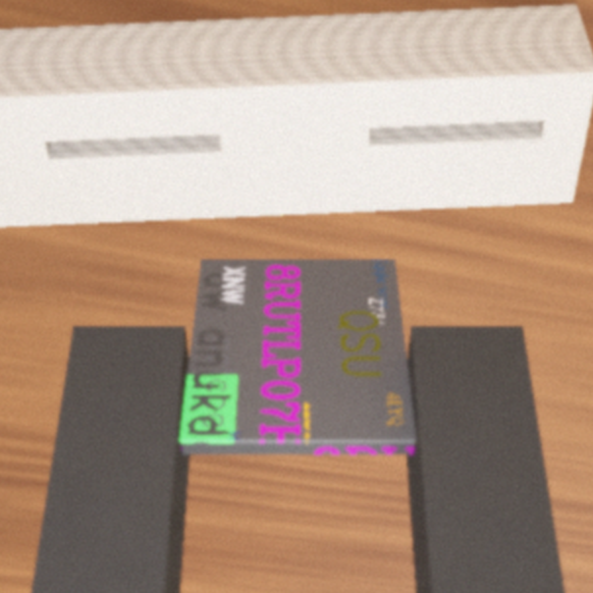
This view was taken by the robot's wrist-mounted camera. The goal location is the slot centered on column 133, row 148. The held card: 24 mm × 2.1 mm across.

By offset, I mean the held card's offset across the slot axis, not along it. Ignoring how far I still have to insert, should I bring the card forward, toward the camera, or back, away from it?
I should bring it back.
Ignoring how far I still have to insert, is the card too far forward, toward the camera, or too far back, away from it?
It's too far forward.
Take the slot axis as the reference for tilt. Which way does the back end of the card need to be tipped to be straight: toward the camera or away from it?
The back end needs to be tipped away from the camera.
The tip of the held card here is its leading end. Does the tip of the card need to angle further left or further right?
Further left
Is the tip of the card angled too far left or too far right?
Too far right
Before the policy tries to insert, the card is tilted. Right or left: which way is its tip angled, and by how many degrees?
Right, 3 degrees
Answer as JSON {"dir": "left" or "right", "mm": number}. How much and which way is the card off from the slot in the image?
{"dir": "right", "mm": 22.5}
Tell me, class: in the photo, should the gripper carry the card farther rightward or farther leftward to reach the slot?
It should carry it farther leftward.
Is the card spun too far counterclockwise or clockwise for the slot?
Clockwise
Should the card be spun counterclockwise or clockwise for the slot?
Counterclockwise
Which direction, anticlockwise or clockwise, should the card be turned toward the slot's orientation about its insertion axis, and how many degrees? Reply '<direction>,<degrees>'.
anticlockwise,2
